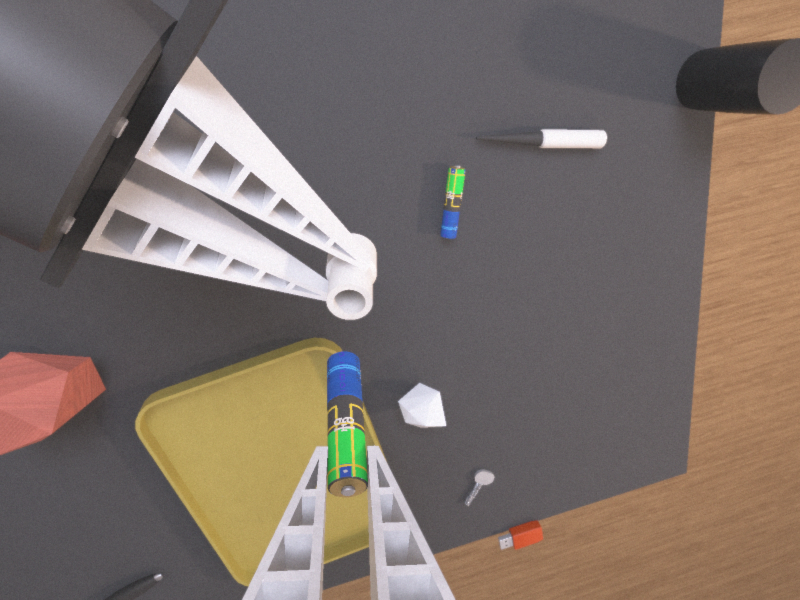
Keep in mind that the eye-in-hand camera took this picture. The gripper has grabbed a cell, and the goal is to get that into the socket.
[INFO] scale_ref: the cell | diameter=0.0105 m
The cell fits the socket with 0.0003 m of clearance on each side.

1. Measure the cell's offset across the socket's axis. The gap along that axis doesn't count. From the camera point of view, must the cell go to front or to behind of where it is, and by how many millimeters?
To front, 8.4 mm

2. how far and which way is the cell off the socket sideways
0.9 mm left

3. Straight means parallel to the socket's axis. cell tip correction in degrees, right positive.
4

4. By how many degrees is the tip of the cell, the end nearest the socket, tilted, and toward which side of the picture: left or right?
4° to the left

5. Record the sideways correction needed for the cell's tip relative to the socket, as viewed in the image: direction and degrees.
Right, 4°

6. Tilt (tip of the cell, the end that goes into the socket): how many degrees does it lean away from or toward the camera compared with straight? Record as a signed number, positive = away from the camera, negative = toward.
-2°

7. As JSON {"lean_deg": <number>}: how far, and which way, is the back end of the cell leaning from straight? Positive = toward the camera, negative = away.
{"lean_deg": -2}

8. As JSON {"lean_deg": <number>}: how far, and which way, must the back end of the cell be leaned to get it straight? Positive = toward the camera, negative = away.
{"lean_deg": 2}
